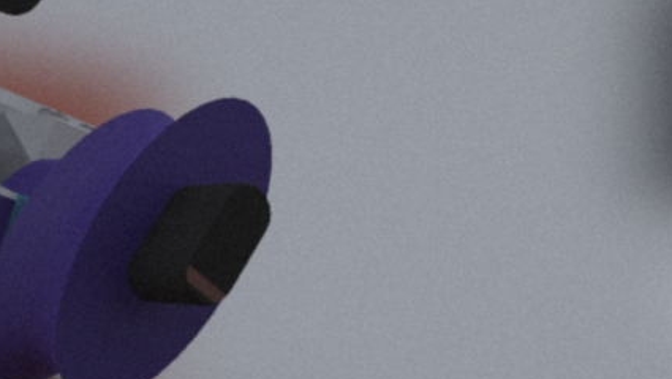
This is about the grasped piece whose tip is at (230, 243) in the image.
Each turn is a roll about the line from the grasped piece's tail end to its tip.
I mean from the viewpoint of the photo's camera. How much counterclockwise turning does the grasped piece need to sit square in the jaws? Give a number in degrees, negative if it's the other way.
19
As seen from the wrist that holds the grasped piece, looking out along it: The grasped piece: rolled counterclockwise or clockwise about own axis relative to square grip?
Counterclockwise
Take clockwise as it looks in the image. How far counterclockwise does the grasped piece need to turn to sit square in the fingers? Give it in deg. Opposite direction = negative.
19
